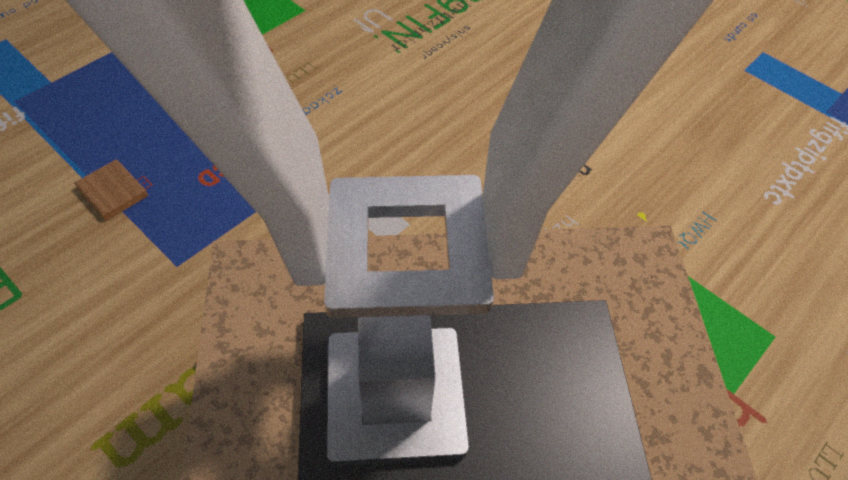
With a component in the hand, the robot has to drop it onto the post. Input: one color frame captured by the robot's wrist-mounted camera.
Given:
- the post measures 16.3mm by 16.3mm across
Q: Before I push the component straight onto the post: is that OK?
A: No. Move the component 2.2 mm left and 15.8 mm to the near side. Then push it straight on.
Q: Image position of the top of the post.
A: (395, 344)
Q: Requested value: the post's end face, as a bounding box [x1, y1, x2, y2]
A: [357, 310, 435, 381]
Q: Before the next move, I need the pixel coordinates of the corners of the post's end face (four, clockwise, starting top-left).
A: (357, 313), (430, 310), (435, 377), (358, 381)
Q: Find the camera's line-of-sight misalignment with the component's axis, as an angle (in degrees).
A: 35
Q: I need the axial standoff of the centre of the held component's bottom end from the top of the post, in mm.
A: 14.4
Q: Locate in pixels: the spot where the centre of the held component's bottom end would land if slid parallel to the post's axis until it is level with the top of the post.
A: (406, 283)
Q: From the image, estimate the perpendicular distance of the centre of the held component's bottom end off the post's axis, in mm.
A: 16.0
